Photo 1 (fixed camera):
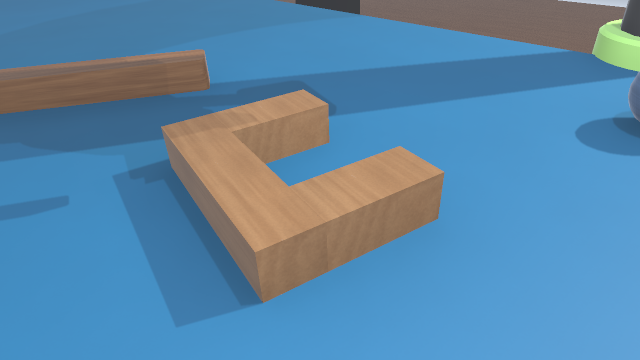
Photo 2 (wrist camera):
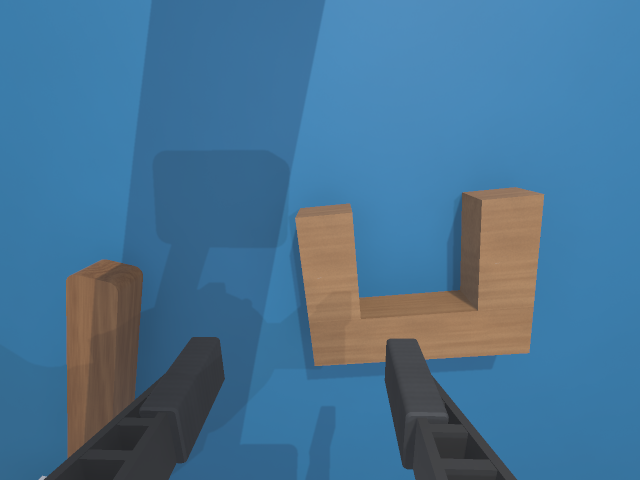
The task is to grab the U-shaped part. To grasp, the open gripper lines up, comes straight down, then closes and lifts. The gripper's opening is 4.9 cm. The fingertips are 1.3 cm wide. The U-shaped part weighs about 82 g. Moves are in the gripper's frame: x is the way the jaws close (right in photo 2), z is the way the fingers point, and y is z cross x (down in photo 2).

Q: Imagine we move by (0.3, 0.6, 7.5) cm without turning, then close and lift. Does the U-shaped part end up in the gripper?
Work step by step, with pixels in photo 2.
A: Open fingertips: (276, 277) and (369, 276)
Their height above the table: 1.2 cm
Way in: clear.
The fingers overlap it by 1.2 cm from their tips.
Width at the pads: 2.7 cm
Once gripped, the pads press on it about 5° from head-on.
Weight: about 82 g
Center of mass: (412, 291), 4.4 cm horizontally from the middle of where it's gripped
The pads can hold that.
Answer: Yes.
